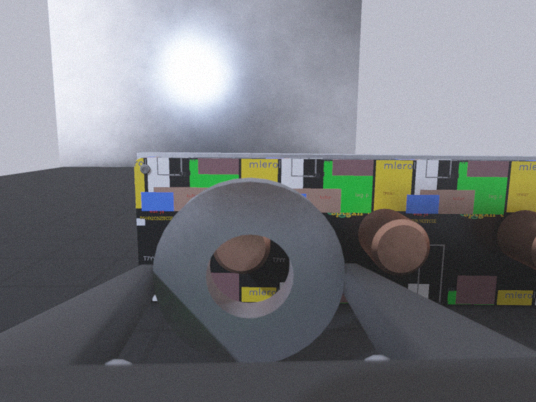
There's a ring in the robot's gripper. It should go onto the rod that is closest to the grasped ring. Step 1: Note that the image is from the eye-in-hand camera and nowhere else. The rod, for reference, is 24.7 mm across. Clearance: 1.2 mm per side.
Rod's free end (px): [240, 247]
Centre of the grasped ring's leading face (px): [249, 265]
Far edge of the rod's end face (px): [235, 270]
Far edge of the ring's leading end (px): [232, 344]
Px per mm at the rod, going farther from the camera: 2.3
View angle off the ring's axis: 18 degrees
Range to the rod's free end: 16.6 cm
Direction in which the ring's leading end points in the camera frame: [-0.04, -0.16, 0.99]
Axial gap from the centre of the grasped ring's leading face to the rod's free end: 31.5 mm
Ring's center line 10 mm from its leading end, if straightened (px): [248, 275]
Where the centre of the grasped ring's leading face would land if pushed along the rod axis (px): [253, 241]
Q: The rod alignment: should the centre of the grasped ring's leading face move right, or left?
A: Left
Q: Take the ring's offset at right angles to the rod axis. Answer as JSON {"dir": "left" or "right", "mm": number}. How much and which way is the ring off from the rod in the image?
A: {"dir": "right", "mm": 4.8}
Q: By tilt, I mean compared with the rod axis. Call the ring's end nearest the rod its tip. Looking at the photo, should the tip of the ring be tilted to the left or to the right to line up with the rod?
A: To the right.
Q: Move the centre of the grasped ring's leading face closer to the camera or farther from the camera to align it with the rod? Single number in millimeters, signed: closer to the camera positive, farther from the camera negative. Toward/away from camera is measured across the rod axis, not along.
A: -3.8
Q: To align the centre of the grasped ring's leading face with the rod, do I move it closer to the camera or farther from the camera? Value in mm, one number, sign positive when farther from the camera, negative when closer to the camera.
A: 3.8
